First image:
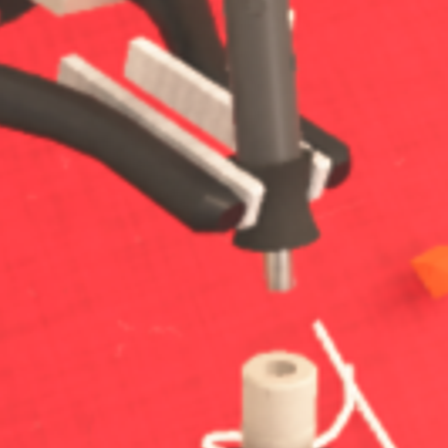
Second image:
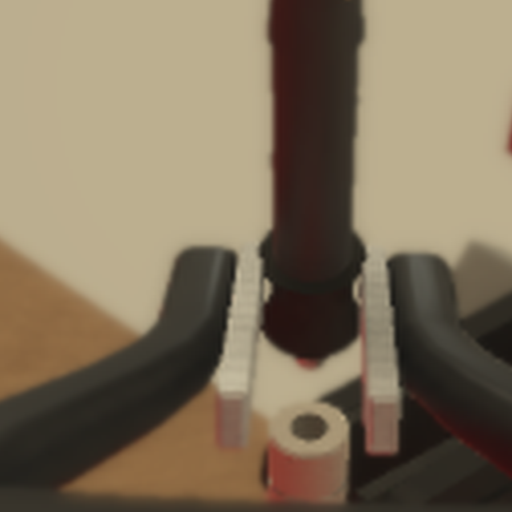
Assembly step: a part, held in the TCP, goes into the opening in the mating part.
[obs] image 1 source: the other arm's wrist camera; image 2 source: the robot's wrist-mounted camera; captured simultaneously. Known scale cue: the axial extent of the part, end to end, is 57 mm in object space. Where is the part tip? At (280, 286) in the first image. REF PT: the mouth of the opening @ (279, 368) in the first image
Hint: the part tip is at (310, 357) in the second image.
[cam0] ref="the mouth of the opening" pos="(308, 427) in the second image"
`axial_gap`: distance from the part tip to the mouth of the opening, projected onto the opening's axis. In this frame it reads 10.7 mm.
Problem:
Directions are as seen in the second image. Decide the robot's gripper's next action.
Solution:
Tilt the part's rear end 8° away from the camera, pivoting on its tip. Then push it straight in.
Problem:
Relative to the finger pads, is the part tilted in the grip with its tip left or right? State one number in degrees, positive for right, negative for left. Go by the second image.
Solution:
+1
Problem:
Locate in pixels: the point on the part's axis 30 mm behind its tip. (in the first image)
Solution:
(258, 32)
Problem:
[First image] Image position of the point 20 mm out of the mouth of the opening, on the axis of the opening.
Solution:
(282, 213)
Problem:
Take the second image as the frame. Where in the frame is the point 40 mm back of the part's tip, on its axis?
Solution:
(315, 57)
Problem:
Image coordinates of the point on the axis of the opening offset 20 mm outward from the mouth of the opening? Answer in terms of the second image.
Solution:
(313, 289)
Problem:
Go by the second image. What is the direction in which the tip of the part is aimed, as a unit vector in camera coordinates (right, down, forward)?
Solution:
[-0.01, 0.77, 0.64]
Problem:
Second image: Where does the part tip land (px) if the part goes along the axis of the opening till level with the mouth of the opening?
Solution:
(308, 428)
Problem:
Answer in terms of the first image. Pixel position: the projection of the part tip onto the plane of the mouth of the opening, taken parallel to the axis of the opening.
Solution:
(278, 367)
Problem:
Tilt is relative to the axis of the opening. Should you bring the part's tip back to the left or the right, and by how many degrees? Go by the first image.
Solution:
The left, 5°
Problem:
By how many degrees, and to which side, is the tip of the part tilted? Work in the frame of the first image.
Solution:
5° to the right
